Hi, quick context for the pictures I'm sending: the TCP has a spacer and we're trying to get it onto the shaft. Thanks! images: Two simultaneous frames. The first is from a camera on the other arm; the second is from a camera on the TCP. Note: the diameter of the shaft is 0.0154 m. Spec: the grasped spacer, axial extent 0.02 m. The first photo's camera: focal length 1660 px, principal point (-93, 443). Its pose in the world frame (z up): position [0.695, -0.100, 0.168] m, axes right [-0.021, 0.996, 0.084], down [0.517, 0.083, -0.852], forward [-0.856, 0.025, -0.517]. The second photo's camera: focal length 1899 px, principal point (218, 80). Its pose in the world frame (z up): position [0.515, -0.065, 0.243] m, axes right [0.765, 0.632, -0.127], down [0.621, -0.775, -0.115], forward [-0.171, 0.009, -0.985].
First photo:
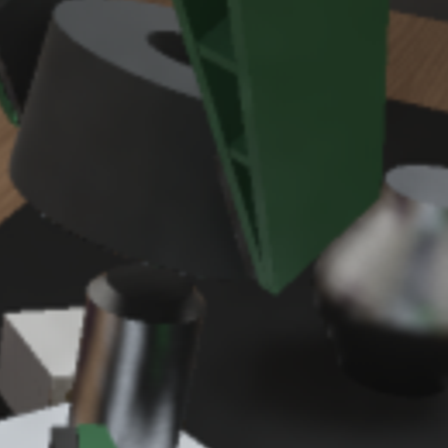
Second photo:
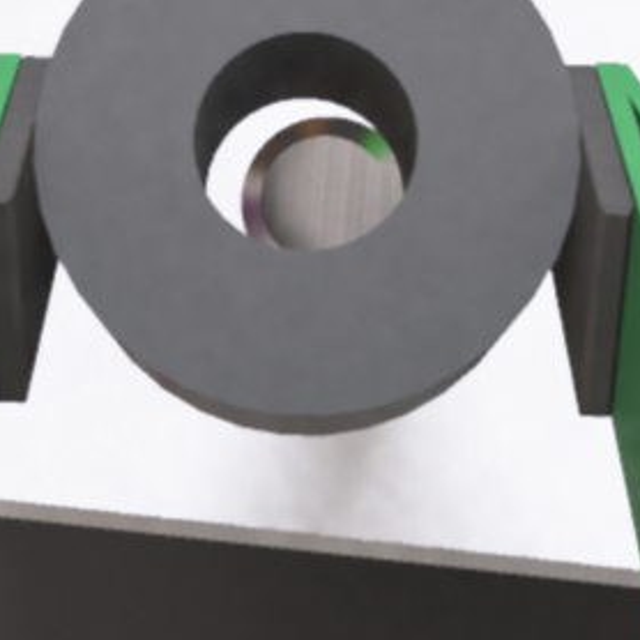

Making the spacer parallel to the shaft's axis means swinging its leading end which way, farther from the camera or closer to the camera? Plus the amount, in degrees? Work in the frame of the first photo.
3° farther
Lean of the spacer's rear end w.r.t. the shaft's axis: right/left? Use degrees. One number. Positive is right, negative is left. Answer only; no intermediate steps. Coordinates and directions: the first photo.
9
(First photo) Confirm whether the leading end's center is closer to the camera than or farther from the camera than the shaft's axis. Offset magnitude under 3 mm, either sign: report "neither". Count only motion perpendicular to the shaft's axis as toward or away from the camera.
neither
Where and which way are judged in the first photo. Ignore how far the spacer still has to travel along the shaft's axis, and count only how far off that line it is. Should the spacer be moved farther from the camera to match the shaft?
No
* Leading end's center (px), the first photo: (156, 209)
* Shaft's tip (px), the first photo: (149, 283)
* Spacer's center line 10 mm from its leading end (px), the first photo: (181, 136)
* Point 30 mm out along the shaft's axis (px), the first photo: (189, 57)
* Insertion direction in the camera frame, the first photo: [-0.08, 0.85, 0.52]
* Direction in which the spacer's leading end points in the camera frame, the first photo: [-0.24, 0.84, 0.49]
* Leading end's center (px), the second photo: (304, 194)
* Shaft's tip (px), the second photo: (325, 201)
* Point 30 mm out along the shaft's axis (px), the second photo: (295, 179)
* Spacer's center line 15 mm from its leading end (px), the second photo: (305, 155)
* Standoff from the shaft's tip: 9.9 mm
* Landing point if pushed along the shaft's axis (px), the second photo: (313, 201)
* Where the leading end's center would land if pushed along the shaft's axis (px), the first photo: (143, 280)
